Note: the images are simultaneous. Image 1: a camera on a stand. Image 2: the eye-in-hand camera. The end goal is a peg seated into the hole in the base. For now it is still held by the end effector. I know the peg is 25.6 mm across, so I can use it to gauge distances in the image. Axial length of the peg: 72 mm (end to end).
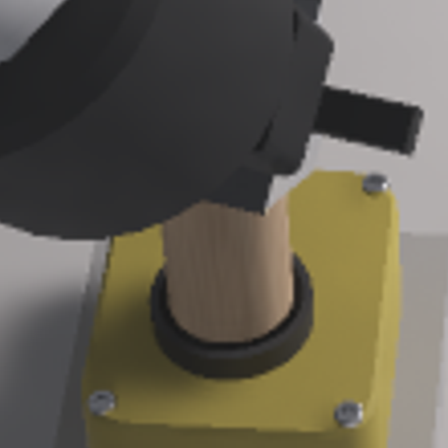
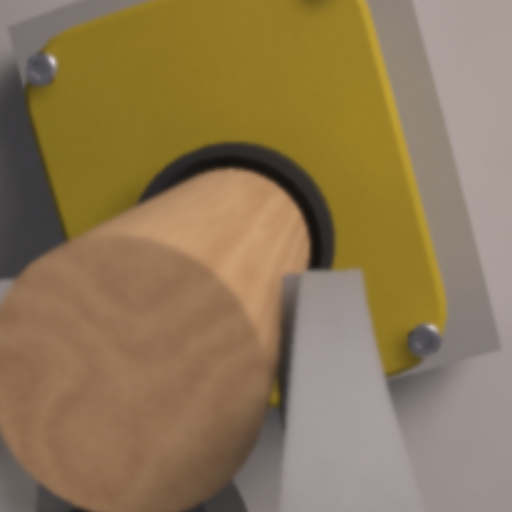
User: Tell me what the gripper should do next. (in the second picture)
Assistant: It's lined up and straight, so slide it straight in.
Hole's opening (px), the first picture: (231, 294)
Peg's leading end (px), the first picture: (231, 294)
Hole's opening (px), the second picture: (229, 249)
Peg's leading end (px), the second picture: (229, 249)
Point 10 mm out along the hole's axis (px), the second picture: (220, 259)
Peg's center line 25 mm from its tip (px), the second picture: (205, 279)
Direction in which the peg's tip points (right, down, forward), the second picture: [-0.01, -0.24, 0.97]
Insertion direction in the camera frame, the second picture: [-0.01, -0.25, 0.97]
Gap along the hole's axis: 0.2 mm
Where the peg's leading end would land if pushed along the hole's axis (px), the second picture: (229, 249)
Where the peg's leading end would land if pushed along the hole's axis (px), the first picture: (231, 295)
